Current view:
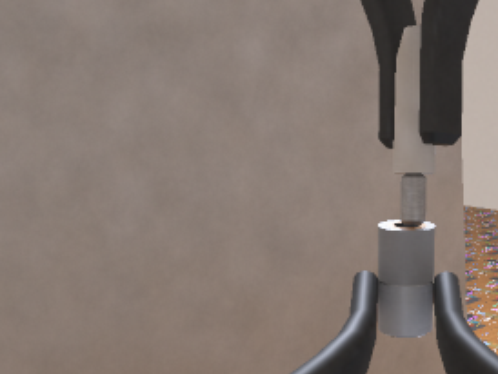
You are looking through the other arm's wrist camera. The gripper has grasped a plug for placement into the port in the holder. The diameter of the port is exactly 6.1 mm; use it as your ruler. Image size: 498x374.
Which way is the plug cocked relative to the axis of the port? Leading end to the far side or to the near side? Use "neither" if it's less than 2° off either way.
Near side
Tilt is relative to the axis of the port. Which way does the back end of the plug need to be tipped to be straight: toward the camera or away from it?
The back end needs to be tipped toward the camera.
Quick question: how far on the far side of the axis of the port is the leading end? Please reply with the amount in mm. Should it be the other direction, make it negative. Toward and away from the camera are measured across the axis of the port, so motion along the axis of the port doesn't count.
-1.3
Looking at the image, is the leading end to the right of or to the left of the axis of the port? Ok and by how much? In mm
Right, 1.3 mm
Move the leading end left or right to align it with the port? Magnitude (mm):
Left, 1.3 mm
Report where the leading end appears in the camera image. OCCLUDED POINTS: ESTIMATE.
[412, 224]
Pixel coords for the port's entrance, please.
[406, 225]
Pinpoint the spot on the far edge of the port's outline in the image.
[406, 222]
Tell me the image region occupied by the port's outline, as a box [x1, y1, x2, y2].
[392, 222, 420, 228]
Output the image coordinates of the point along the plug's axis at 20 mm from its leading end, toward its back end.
[415, 132]
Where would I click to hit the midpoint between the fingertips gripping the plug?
[419, 146]
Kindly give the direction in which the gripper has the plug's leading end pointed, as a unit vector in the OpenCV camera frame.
[-0.03, 0.99, 0.13]
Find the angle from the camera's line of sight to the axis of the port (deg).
78°
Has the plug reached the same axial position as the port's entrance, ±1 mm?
Yes
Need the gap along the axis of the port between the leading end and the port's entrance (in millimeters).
0.5 mm
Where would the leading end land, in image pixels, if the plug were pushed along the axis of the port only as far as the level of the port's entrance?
[412, 226]
